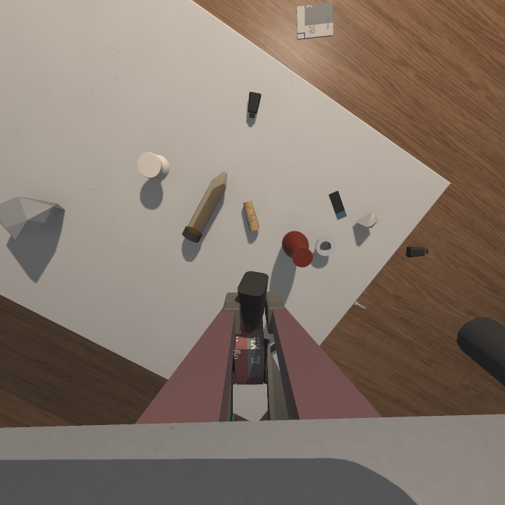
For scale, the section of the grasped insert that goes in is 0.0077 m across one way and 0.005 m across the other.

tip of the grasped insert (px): (253, 325)
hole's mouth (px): (248, 327)
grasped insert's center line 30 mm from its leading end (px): (253, 284)
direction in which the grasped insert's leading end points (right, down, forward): [0.00, 0.83, 0.55]
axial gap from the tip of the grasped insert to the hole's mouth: 4.5 mm
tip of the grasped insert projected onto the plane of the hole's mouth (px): (253, 330)
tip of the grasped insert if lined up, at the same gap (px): (248, 322)
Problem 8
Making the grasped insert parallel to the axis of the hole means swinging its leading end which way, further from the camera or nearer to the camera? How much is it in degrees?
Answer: nearer, 0.4 degrees
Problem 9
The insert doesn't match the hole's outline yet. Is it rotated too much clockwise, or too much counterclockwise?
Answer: It's rotated too much clockwise.
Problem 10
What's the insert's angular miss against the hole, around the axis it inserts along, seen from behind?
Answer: 16.5 degrees clockwise
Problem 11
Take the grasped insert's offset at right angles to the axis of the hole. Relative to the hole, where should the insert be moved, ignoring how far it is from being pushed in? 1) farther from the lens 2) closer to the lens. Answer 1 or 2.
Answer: 1
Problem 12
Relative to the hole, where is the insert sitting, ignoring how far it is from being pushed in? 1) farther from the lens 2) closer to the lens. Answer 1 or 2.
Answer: 2
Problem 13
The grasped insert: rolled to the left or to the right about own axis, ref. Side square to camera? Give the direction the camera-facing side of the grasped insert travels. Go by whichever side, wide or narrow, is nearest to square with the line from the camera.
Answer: left
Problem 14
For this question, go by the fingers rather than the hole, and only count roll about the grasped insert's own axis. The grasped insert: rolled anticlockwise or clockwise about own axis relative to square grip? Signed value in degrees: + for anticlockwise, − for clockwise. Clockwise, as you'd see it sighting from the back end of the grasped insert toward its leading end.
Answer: -17.0
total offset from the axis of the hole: 3.5 mm
